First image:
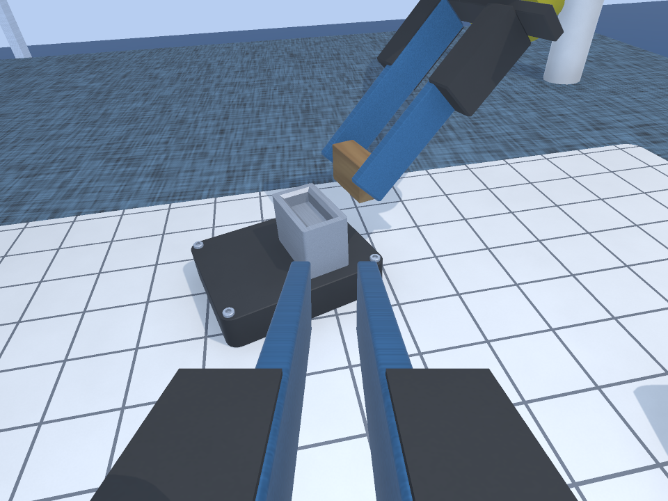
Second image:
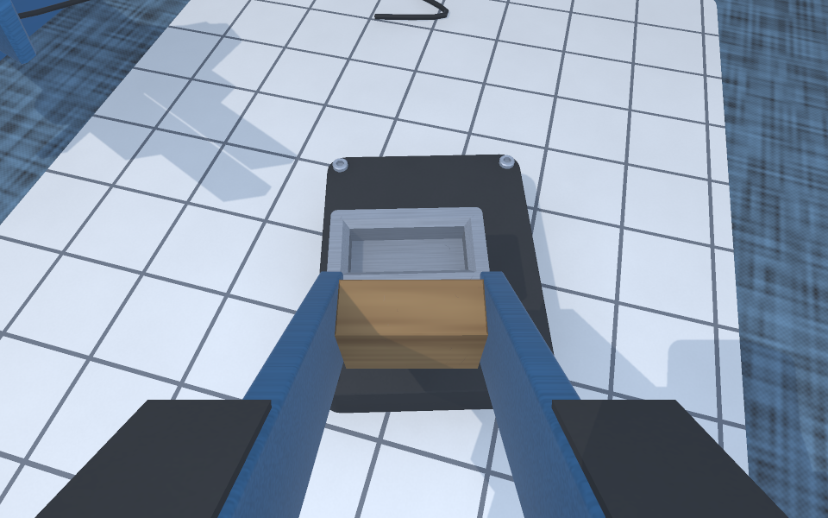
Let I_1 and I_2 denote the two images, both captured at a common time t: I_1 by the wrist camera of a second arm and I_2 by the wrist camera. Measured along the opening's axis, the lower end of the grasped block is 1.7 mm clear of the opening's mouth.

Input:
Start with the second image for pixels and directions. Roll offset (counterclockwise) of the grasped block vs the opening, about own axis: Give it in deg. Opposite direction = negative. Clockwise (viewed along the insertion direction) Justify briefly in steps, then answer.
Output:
Across its leading end, its midline runs from (348, 343) to (475, 343)
Matched to the opening, that would run from (348, 345) to (475, 341)
So it's rolled about 2° clockwise
Final answer: -2

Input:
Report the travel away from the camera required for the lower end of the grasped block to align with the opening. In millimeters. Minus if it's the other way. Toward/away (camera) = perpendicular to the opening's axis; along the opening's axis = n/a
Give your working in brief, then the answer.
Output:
The second image: leading end at (411, 343), opening at (407, 245)
The first image: leading end at (356, 187), opening at (307, 205)
Let g be the gap along the axis, d the offset away from the second image's camera, and s the offset to the right in the second image
s ≈ 1.2 mm
In the second image it looks -26.2 mm out along the axis: 0.55 g + 0.84 d - 0.01 s = -26.2
In the first image it looks 7.8 mm out along the axis: 0.86 g - 0.18 d + 0.49 s = 7.8
Solving: g = 1.6 mm, d = -32.2 mm
Final answer: 32.2

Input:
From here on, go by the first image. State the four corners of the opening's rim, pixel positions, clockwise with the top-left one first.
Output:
(283, 195), (307, 188), (334, 215), (308, 224)

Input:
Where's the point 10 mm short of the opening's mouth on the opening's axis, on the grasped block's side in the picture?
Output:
(306, 190)

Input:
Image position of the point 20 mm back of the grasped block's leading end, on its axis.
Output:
(356, 157)

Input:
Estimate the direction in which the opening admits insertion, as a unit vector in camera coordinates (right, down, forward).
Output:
[0.05, 0.79, 0.61]

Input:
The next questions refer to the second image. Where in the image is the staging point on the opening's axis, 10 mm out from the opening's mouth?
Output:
(407, 226)

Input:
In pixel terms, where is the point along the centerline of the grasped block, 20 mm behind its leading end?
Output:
(411, 311)

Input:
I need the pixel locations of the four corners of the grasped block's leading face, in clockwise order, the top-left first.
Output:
(349, 319), (474, 319), (477, 368), (346, 369)

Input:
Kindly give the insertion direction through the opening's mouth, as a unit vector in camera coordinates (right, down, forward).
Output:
[0.00, 0.52, 0.85]

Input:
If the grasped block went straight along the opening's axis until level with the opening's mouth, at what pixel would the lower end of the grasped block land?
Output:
(411, 346)

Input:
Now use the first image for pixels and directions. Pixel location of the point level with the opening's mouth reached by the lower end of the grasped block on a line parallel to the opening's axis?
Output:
(356, 190)

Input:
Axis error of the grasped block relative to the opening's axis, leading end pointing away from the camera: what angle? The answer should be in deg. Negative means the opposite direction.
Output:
0

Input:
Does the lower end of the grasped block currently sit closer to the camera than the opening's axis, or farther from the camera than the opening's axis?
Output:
farther

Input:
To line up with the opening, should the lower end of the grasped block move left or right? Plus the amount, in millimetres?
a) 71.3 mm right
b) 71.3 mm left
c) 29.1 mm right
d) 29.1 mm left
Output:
d
